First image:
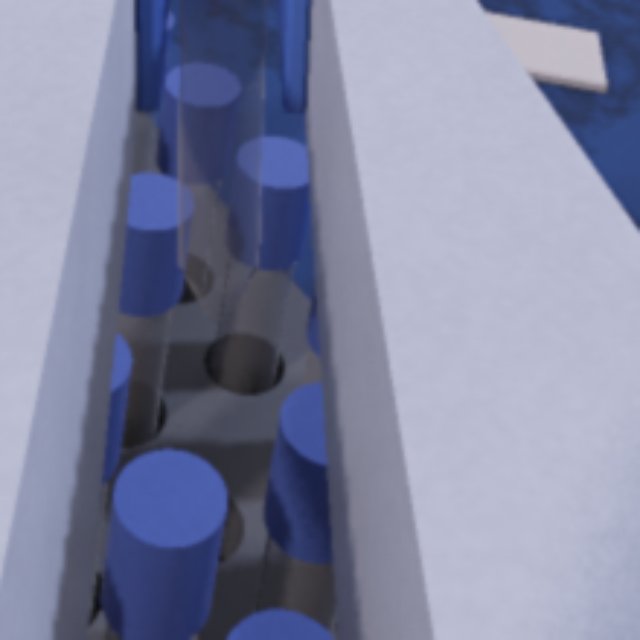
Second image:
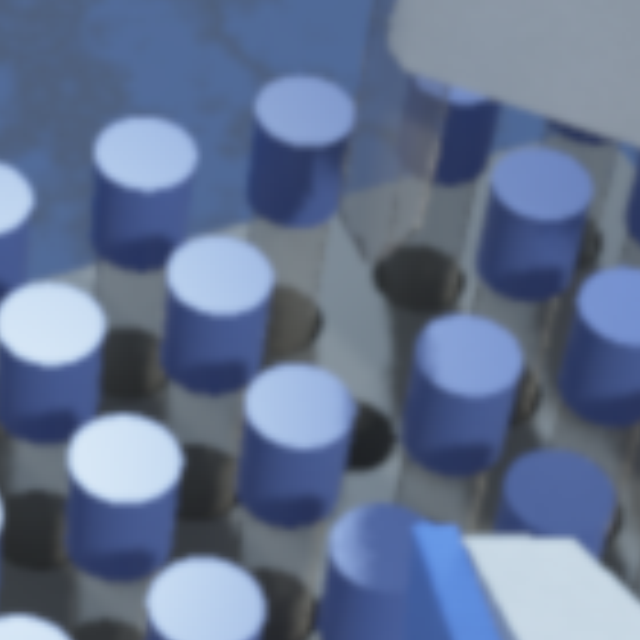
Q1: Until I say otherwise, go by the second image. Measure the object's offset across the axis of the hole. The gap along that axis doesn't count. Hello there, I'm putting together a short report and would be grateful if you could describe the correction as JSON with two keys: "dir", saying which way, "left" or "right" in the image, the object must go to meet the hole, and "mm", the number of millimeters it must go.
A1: {"dir": "right", "mm": 0.8}
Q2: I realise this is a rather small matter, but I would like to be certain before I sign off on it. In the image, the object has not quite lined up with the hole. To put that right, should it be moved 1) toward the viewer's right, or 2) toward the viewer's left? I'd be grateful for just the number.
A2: 1
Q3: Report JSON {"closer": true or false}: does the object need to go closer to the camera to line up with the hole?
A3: {"closer": false}
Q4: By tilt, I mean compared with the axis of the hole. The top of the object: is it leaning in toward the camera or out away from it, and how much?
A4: In toward the camera, 6 degrees
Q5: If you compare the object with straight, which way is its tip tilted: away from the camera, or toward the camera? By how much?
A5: Away from the camera, 6 degrees
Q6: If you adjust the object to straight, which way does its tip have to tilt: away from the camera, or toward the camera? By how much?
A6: Toward the camera, 6 degrees
